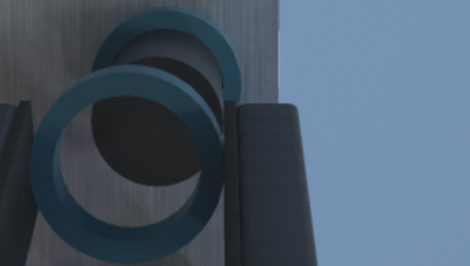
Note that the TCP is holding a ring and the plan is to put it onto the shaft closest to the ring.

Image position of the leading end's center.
(130, 157)
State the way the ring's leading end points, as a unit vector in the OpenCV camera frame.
[0.01, -0.08, 1.00]
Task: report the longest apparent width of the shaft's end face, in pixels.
132 px
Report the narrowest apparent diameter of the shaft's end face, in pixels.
129 px
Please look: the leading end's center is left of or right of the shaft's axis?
left
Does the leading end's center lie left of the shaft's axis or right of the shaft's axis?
left
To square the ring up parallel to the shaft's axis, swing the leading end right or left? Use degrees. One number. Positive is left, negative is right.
0.7
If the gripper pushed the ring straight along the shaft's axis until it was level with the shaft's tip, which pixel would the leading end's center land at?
(135, 140)
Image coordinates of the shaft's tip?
(157, 121)
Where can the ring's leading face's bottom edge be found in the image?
(131, 249)
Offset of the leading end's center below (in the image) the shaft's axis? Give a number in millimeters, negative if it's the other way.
3.2
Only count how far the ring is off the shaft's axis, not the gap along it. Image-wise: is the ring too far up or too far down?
Too far down
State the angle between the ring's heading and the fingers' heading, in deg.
19.5°
